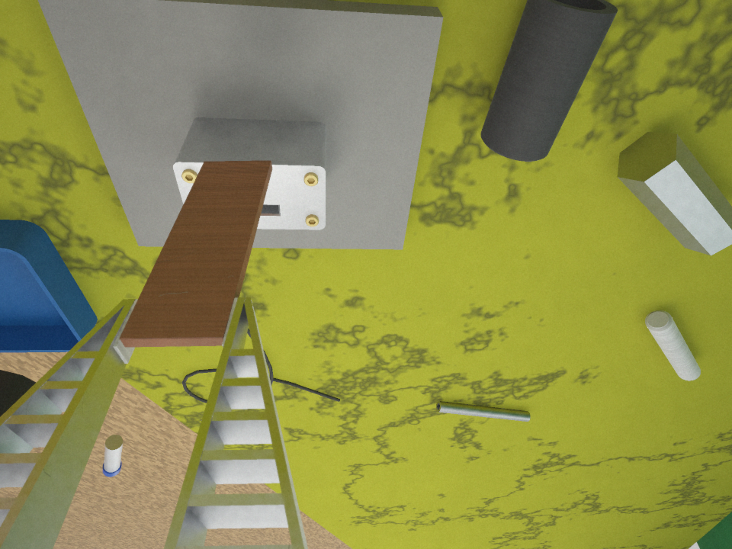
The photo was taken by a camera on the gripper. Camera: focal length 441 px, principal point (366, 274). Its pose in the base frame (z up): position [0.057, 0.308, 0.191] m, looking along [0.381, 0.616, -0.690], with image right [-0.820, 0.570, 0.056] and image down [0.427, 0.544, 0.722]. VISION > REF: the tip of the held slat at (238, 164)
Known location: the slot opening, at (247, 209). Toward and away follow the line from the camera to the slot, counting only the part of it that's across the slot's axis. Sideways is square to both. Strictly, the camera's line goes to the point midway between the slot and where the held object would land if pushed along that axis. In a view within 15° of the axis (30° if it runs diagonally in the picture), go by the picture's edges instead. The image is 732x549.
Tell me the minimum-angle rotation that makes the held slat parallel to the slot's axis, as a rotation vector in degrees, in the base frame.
[-3, -1, 0]

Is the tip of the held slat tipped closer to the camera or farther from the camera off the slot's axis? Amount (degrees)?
1° farther

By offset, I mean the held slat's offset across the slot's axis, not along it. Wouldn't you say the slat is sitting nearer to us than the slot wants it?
Yes

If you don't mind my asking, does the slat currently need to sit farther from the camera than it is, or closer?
farther

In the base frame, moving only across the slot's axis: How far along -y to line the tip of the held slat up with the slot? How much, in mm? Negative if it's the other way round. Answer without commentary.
-18.3

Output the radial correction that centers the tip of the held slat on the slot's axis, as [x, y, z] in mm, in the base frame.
[15.4, 18.3, 0.0]

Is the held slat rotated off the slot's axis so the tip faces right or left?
right

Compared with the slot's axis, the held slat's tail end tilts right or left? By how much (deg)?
3° left

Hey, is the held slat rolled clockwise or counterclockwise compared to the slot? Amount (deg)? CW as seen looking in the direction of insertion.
4° counterclockwise

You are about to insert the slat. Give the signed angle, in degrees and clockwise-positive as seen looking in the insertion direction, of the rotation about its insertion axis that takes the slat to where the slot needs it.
+4°

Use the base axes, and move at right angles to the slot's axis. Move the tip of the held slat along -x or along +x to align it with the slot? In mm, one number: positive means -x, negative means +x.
-15.4
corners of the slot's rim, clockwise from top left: (214, 204), (278, 206), (278, 214), (216, 213)
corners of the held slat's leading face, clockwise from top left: (204, 161), (271, 160), (272, 168), (206, 169)
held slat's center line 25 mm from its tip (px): (223, 206)
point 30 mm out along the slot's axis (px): (236, 262)
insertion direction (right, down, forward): [-0.06, -0.72, 0.69]
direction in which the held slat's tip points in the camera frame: [-0.01, -0.70, 0.71]
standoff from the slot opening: 4.8 mm
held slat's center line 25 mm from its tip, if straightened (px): (227, 208)
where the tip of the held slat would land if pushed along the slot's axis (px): (240, 157)
